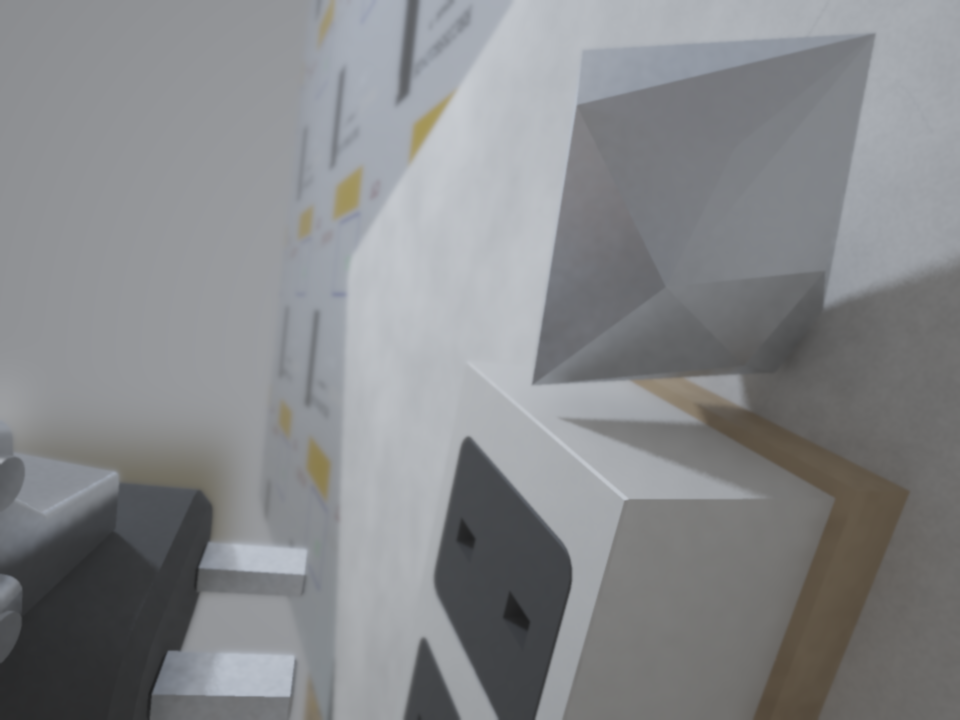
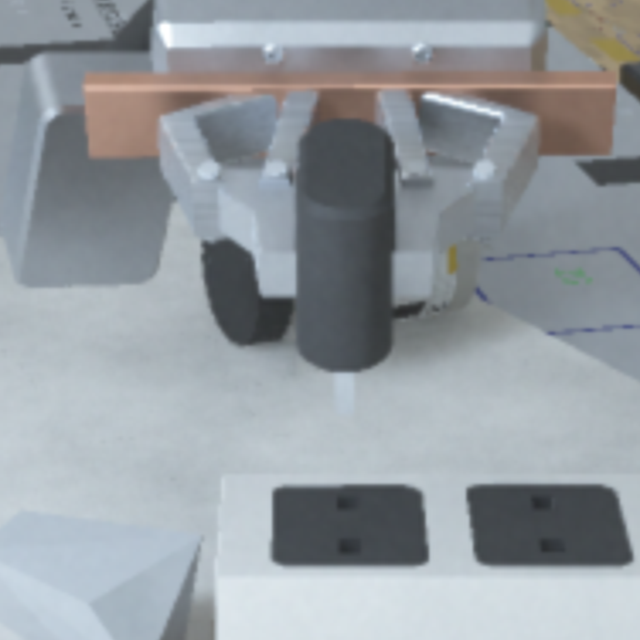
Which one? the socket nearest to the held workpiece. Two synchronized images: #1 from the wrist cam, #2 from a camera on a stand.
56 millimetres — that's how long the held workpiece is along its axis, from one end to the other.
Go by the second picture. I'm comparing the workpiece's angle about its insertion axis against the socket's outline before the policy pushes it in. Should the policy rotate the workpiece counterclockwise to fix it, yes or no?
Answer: Yes.
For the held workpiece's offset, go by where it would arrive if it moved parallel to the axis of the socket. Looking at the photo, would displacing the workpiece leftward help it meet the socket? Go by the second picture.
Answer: No
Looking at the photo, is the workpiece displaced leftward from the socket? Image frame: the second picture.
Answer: Yes
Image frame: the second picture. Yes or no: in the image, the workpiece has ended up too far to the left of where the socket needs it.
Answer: Yes
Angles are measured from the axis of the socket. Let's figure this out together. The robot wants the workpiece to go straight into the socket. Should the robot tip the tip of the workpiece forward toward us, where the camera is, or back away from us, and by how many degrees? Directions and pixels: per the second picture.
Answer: Forward toward us, 11 degrees.
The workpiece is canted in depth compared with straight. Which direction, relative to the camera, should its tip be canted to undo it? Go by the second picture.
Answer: Toward the camera
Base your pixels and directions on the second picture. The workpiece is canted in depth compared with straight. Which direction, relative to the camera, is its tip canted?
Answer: Away from the camera
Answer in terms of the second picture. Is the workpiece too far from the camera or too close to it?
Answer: Too far from the camera, by 9 mm.
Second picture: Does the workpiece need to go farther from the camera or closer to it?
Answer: Closer to the camera, by 9 mm.
